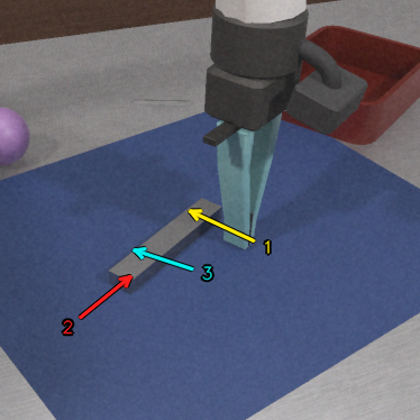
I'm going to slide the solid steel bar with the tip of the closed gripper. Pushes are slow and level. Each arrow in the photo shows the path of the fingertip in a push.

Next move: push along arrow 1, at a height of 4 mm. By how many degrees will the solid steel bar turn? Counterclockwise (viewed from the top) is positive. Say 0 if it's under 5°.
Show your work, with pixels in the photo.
The push goes from (253, 240) to (190, 211).
In the photo, it goes mostly left.
The center of mass is at (168, 243).
The push's line passes above the center of mass.
Pushing left, above the center of mass, turns it counterclockwise.
Answer: 25
